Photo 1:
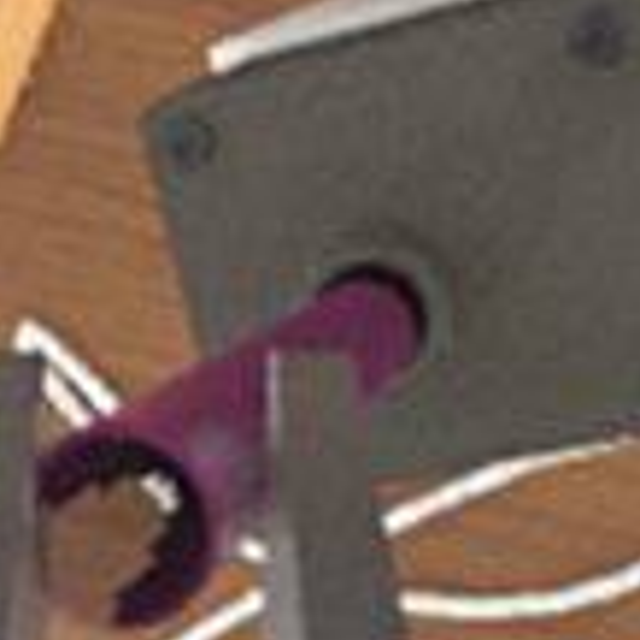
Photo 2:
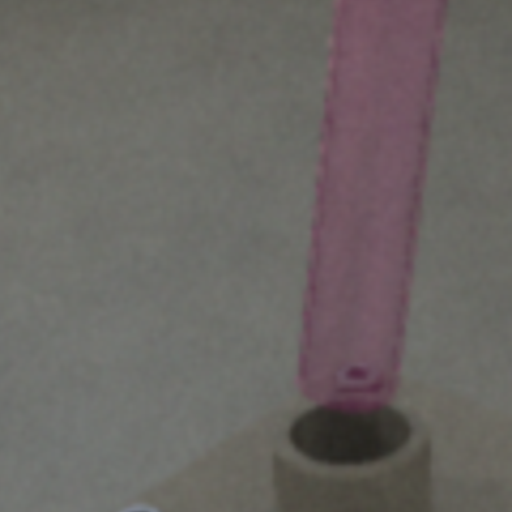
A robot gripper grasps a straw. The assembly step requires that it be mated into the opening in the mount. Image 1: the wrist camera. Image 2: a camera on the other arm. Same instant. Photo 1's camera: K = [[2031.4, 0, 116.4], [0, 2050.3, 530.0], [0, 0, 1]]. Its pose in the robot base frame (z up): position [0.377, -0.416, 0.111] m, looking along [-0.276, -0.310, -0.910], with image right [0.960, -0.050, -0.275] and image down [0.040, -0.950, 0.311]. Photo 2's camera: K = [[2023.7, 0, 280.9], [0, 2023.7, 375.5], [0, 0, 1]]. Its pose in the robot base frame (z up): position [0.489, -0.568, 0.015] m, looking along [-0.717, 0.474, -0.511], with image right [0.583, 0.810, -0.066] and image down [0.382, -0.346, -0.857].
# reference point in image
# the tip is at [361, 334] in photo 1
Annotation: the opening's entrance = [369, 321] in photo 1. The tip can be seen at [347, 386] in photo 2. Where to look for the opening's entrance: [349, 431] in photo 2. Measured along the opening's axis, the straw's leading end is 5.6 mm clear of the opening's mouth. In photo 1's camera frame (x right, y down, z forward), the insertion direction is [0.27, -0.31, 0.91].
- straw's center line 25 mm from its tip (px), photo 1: [332, 357]
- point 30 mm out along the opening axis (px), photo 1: [316, 392]
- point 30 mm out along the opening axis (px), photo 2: [334, 172]
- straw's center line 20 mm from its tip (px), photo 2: [367, 210]
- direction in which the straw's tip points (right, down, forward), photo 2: [-0.08, 0.87, 0.48]
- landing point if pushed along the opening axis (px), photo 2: [349, 432]
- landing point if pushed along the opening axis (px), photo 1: [370, 322]
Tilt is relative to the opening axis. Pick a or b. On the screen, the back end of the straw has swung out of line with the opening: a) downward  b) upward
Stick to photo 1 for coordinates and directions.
b
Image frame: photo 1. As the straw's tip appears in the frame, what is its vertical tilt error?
Tip tilted down
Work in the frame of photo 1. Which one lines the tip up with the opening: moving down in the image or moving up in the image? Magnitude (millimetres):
0.1 mm up
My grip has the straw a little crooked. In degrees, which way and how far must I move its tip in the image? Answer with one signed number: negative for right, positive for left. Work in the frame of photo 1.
-3°
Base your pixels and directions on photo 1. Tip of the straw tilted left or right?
Left
